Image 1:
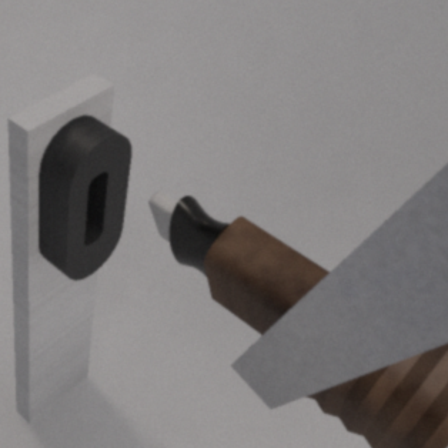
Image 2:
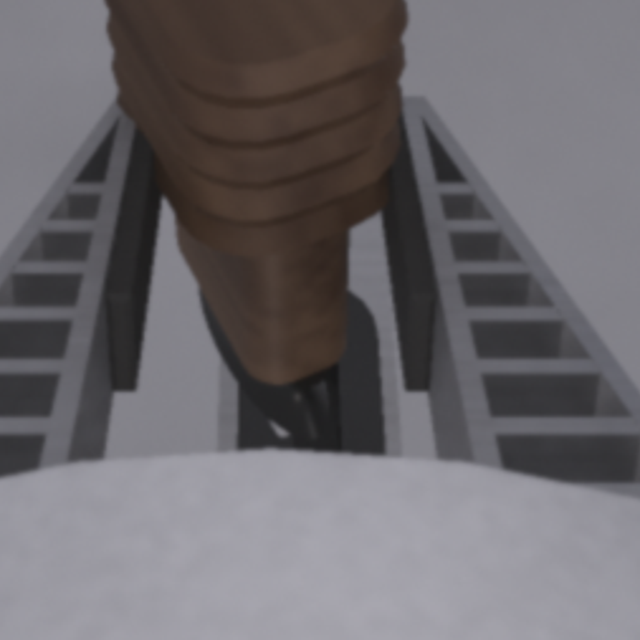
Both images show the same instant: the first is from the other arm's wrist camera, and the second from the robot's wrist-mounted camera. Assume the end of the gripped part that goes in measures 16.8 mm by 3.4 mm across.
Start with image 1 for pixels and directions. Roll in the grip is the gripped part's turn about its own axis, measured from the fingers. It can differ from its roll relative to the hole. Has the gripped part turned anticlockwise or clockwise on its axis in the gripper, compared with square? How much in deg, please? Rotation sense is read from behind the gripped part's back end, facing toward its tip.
25° anticlockwise
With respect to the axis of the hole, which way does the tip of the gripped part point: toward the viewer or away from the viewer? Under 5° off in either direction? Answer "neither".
neither
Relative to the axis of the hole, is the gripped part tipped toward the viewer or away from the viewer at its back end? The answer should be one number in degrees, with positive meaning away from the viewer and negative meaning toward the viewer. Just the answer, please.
2
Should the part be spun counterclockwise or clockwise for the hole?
Clockwise
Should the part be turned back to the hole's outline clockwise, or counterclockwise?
clockwise
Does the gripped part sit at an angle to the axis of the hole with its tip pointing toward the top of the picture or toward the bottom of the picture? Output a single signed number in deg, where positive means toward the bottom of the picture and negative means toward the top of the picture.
-1
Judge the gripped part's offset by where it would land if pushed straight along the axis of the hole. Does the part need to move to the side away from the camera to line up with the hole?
No
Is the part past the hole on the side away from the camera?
Yes
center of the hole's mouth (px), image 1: [96, 210]
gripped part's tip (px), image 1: [159, 213]
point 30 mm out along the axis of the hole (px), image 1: [213, 293]
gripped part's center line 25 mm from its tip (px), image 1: [264, 286]
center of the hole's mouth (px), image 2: [316, 411]
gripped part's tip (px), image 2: [262, 379]
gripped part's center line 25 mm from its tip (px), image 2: [256, 236]
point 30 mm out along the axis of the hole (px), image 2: [322, 258]
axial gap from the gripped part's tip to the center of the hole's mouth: 0.011 m
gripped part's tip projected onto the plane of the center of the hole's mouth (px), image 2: [263, 430]
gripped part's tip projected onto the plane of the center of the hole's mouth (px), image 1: [118, 186]
